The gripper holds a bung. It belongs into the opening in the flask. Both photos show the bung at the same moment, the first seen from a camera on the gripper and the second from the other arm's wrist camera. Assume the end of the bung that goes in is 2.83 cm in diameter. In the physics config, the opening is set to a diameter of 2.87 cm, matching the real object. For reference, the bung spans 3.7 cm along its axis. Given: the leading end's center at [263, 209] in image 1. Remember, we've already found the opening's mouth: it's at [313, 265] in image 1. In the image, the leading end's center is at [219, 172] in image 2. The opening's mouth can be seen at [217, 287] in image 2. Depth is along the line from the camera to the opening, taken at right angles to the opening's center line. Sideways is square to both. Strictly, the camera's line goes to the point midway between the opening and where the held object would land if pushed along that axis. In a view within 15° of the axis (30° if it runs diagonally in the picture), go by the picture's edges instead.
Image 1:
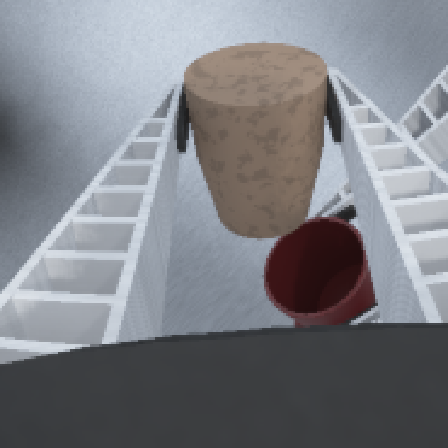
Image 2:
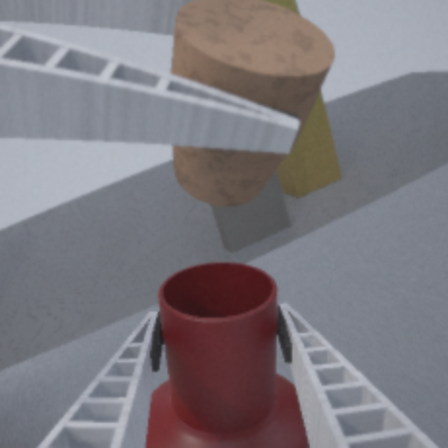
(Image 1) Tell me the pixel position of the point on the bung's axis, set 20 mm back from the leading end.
[259, 140]
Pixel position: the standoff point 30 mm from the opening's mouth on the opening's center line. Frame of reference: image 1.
[263, 221]
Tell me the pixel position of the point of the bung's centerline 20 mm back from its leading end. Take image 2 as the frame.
[237, 103]
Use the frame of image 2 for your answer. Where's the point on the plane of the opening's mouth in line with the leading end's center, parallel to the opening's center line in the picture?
[226, 290]
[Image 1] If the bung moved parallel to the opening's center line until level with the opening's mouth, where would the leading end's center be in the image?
[315, 256]
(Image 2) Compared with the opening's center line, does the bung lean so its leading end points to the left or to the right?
Left
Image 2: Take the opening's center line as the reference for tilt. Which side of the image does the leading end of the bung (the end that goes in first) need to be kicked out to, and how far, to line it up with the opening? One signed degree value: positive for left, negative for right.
-13°
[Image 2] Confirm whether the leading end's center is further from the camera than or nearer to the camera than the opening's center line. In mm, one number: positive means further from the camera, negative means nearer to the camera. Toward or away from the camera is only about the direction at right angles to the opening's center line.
-1.4
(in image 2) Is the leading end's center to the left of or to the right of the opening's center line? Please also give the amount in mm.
2.2 mm right
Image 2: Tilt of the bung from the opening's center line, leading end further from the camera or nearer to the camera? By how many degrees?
29° further
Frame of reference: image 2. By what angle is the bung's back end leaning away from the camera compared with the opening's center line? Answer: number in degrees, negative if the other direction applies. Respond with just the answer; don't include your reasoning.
-29
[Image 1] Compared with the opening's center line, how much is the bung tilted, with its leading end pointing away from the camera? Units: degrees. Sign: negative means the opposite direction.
-2
